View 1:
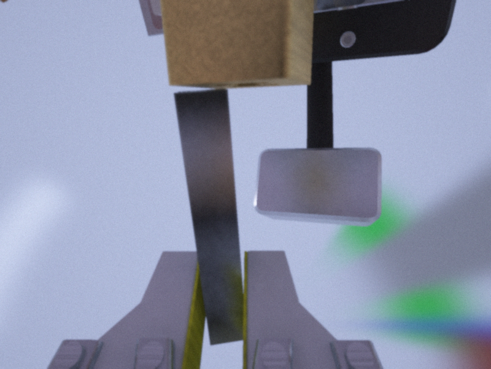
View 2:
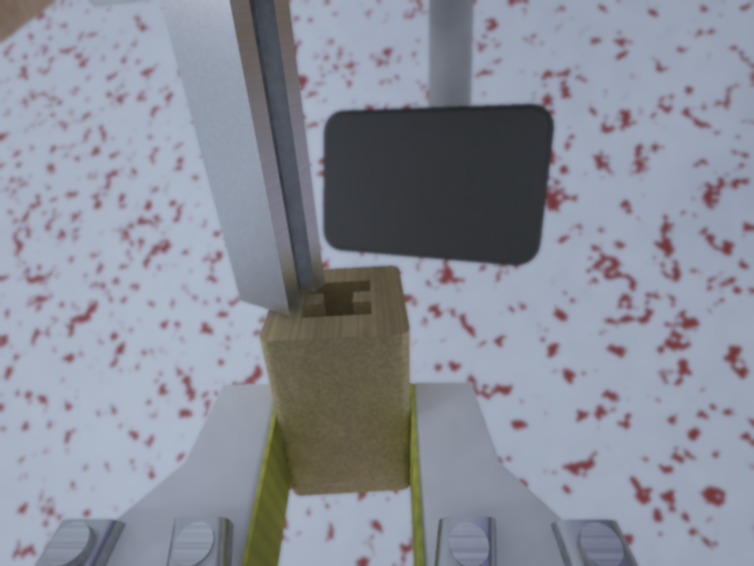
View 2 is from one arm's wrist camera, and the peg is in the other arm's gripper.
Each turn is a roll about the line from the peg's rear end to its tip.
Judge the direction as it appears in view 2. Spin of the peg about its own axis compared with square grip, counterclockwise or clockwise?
Clockwise
